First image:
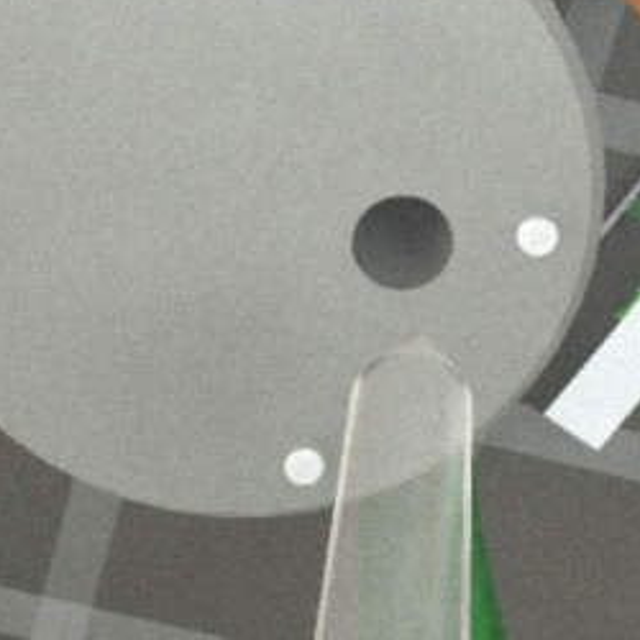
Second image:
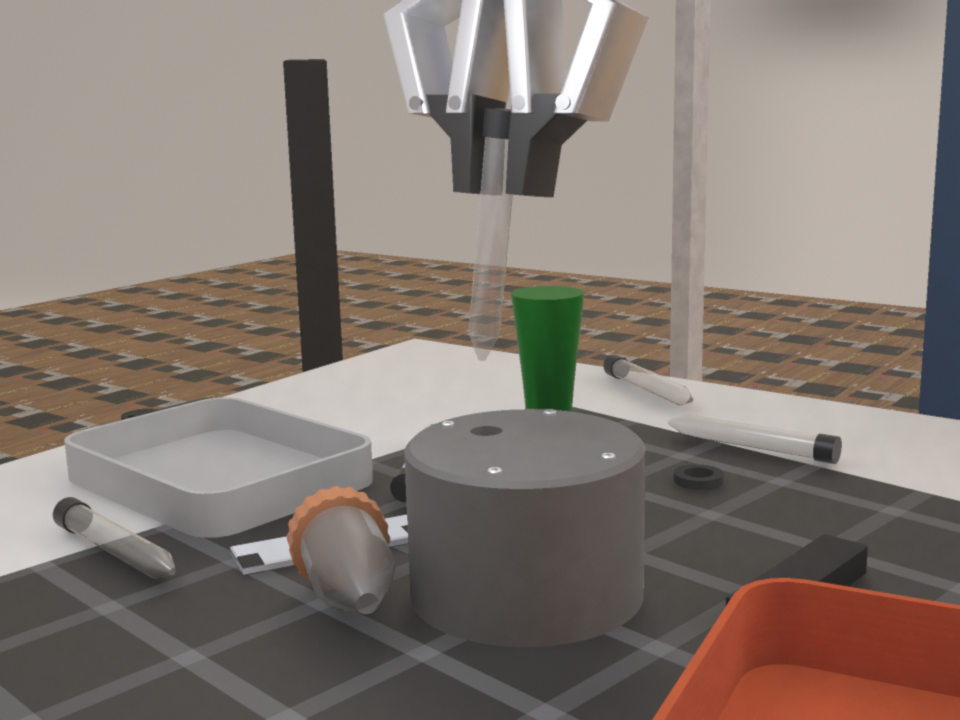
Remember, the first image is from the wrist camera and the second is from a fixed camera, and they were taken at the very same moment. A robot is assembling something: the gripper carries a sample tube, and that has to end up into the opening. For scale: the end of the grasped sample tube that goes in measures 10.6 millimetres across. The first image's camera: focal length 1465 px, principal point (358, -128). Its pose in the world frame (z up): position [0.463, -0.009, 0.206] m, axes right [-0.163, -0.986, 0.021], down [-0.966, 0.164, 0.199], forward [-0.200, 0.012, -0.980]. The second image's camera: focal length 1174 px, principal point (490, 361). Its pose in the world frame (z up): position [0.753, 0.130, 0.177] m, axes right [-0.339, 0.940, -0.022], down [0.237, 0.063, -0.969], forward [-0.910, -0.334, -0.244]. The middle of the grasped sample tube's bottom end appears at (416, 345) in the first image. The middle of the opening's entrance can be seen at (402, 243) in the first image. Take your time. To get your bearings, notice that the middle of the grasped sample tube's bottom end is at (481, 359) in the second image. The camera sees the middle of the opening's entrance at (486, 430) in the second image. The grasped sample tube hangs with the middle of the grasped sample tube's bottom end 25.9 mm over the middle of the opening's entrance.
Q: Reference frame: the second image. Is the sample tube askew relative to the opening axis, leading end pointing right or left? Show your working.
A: Leading end at (481, 359)
50 mm back along its center line: (495, 213)
If it were straight, that would be at (478, 212)
The difference has a component of 16.8 px right
At about 3.04 px/mm, that's 16.8 / 3.04 = 5.5 mm
Its tail end leans asin(5.5 / 50) = 6° that way, so its leading end points left
Final answer: left

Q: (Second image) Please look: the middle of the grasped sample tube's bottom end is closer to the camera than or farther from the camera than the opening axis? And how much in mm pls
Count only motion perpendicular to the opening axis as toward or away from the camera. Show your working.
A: The second image: leading end at (481, 359), opening at (486, 430)
The first image: leading end at (416, 345), opening at (402, 243)
Let g be the gap along the axis, d the offset away from the second image's camera, and s the offset to the right in the second image
s ≈ -1.0 mm
In the second image it looks 24.1 mm out along the axis: 0.95 g + 0.3 d = 24.1
In the first image it looks 9.4 mm out along the axis: 0.44 g + 0.83 d + 0.36 s = 9.4
Solving: g = 26.0 mm, d = -2.0 mm
Final answer: closer, 2.0 mm

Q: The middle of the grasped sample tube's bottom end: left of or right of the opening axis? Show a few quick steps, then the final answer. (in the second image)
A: Leading end at (481, 359), opening at (486, 430)
Gap along the axis ≈ 25.9 mm
Pushed straight in, it lands at (483, 432)
Its miss has a component of 3.0 px left
Scale that way ≈ 2.89 px/mm
Offset = 3.0 / 2.89 = 1.0 mm
Final answer: left

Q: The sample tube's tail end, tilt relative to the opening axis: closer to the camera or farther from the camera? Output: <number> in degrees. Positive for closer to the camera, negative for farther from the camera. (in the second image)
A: +1

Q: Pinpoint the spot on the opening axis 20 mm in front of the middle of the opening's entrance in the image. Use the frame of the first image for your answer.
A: (413, 334)

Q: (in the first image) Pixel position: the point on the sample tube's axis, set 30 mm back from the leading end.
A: (398, 569)

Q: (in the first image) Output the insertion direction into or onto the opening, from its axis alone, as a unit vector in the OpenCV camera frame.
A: [-0.02, -0.20, 0.98]

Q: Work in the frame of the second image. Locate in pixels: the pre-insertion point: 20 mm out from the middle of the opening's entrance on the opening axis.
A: (485, 375)

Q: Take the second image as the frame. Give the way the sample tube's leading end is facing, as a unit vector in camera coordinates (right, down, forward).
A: [-0.09, 0.96, 0.26]

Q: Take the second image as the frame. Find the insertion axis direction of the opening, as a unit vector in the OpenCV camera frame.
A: [0.02, 0.97, 0.24]

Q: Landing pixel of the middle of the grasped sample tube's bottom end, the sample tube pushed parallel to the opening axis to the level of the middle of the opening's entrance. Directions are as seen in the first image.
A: (402, 225)
